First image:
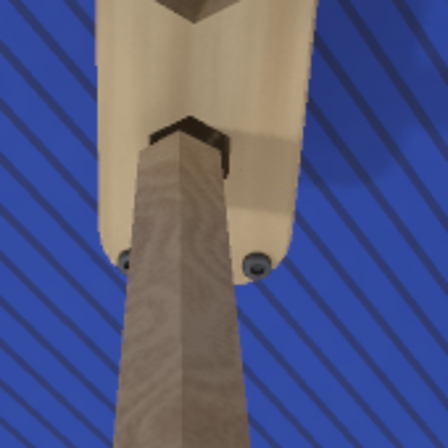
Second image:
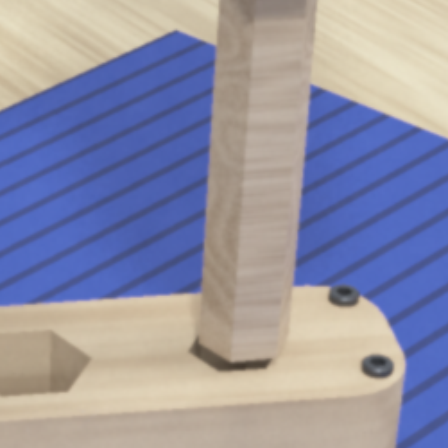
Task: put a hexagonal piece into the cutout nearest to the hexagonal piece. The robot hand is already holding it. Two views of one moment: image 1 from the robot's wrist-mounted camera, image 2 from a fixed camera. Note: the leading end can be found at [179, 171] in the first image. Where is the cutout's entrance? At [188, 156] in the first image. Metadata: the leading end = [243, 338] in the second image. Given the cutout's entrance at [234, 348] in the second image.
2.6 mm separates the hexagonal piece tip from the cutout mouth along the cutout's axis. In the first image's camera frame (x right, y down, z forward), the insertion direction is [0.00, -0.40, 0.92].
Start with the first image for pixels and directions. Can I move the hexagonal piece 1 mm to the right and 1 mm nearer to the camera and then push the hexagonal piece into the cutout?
Yes. It's already straight, so go ahead.
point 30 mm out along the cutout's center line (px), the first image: [189, 289]
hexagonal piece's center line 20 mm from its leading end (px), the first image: [180, 255]
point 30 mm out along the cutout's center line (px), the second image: [246, 176]
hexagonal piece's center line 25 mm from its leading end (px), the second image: [254, 194]
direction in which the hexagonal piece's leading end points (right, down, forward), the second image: [0.01, 0.82, 0.58]
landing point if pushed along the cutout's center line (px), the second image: [242, 352]
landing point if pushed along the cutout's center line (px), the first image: [179, 162]
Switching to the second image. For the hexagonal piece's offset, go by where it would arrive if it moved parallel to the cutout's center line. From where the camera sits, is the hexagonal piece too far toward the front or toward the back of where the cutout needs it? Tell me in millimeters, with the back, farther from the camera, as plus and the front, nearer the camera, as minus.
-1 mm
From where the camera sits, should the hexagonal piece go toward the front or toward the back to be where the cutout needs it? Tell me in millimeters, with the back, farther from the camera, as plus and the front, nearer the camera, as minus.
+1 mm
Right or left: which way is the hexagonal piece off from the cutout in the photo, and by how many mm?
Right, 1 mm
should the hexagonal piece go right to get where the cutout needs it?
no
